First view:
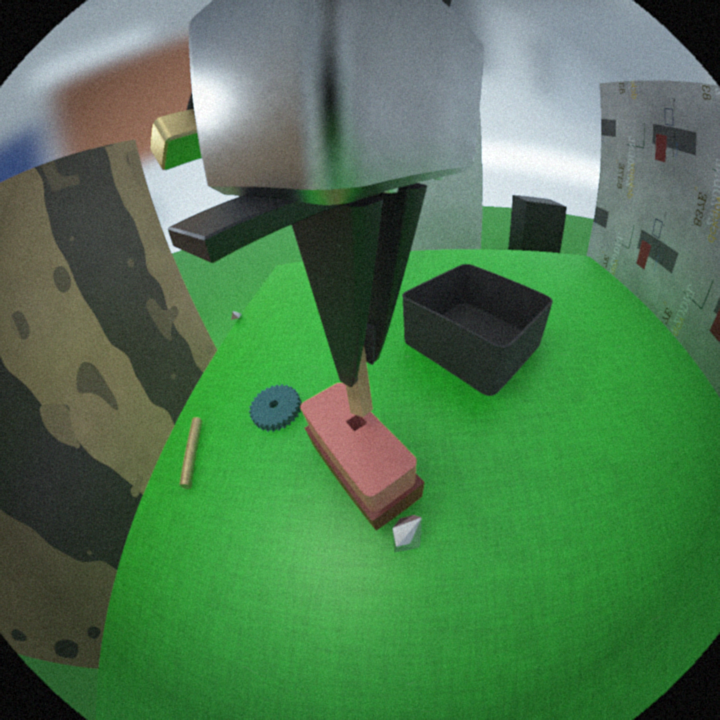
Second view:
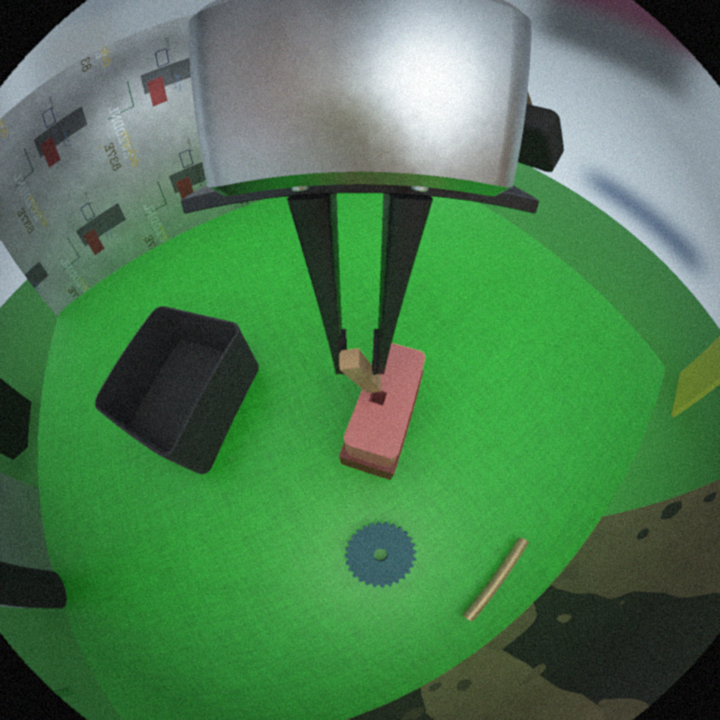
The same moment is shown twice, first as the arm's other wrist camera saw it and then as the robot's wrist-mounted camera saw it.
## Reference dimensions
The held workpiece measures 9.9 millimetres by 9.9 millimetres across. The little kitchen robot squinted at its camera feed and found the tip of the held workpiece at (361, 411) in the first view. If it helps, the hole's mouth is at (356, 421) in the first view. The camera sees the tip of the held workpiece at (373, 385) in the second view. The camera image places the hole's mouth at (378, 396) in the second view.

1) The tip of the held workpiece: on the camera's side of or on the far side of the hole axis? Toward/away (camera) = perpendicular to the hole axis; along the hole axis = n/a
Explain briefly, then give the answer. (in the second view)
The second view: lower end at (373, 385), hole at (378, 396)
The first view: lower end at (361, 411), hole at (356, 421)
Let g be the gap along the axis, d the offset away from the second view's camera, and s the offset to the right in the second view
s ≈ -3.5 mm
In the second view it looks 7.2 mm out along the axis: 0.44 g + 0.9 d + 0.02 s = 7.2
In the first view it looks 5.6 mm out along the axis: 0.59 g - 0.66 d - 0.46 s = 5.6
Solving: g = 10.2 mm, d = 3.1 mm
Answer: Far side
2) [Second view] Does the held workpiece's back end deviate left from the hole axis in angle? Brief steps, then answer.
Lower end at (373, 385)
50 mm back along its center line: (350, 360)
If it were straight, that would be at (377, 338)
The difference has a component of 24.4 px left
At about 2.0 px/mm, that's 24.4 / 2.0 = 12.2 mm
Its back end leans asin(12.2 / 50) = 14° that way, so its lower end points right
Answer: Yes
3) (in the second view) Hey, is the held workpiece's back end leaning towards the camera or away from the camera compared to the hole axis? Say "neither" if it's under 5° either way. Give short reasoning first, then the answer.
Lower end at (373, 385)
50 mm back along its center line: (350, 360)
If it were straight, that would be at (377, 338)
The difference has a component of 20.8 px towards the camera
At about 1.63 px/mm, that's 20.8 / 1.63 = 12.8 mm
Its back end leans asin(12.8 / 50) = 15° that way, so its lower end points away from the camera
Answer: Towards
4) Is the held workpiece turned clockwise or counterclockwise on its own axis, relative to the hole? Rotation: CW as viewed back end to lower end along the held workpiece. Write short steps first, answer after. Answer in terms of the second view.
Across its lower end, its midline runs from (366, 385) to (381, 384)
Matched to the hole, that would run from (367, 383) to (381, 386)
So it's rolled about 19° counterclockwise
Answer: Counterclockwise
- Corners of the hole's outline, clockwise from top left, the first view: (345, 421), (358, 413), (367, 422), (354, 431)
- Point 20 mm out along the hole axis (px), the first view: (351, 402)
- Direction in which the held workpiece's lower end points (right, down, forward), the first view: [0.14, 0.92, 0.36]
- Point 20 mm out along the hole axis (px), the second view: (379, 382)
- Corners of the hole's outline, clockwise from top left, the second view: (373, 388), (387, 392), (383, 405), (368, 400)
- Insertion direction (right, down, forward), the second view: [0.00, 0.55, 0.84]
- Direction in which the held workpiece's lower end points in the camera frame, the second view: [0.27, 0.32, 0.90]
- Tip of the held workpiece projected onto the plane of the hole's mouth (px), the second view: (373, 392)
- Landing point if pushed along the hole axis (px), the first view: (363, 420)
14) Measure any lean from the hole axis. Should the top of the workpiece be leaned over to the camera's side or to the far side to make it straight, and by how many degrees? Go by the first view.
To the camera's side, 21 degrees.
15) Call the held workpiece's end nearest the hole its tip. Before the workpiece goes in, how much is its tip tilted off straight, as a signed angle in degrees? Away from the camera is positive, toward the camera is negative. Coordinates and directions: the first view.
-21°
